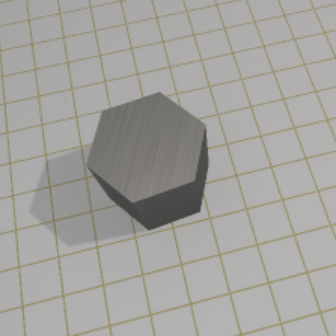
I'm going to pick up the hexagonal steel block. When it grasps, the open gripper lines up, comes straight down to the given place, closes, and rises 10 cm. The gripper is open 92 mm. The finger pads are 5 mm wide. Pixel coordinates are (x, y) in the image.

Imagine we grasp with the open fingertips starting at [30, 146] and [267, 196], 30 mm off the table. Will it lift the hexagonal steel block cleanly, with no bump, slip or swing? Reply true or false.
true
